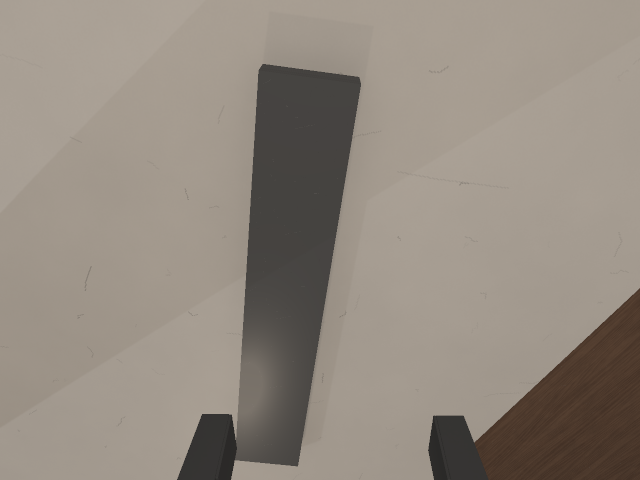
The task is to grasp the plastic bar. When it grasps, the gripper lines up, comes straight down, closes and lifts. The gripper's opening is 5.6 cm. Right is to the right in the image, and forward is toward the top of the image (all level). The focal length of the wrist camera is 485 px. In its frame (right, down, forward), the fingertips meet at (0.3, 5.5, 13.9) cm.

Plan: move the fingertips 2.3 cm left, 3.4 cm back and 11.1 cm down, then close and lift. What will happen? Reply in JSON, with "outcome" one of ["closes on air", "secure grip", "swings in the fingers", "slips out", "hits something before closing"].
{"outcome": "secure grip"}

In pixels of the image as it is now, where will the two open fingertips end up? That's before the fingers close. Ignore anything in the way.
(234, 294) and (341, 294)

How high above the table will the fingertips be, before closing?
0.6 cm
